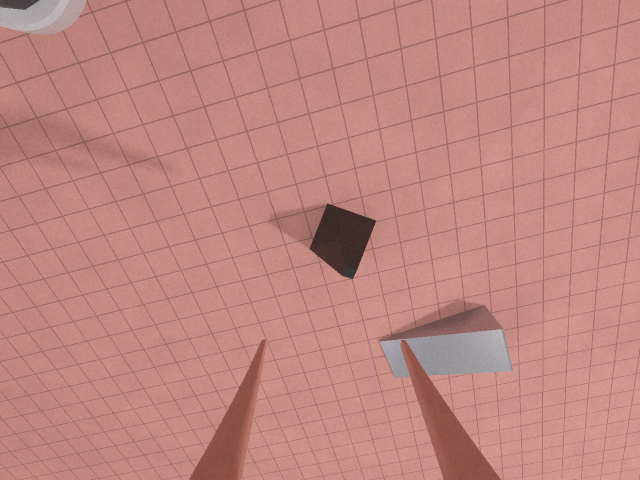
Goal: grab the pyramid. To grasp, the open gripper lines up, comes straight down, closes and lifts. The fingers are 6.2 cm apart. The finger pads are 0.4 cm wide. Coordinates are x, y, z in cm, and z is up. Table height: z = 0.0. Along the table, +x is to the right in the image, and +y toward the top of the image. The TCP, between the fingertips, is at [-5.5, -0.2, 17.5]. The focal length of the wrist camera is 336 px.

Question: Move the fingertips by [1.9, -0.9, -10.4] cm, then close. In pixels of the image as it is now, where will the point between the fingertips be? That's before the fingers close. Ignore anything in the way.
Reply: [351, 258]

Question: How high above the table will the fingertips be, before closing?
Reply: 7.1 cm

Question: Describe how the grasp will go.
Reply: The fingers miss it, and close on air.

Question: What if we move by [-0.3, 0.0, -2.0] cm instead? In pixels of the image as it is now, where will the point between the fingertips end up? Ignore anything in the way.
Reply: [326, 317]

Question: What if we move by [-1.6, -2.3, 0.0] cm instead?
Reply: [300, 380]
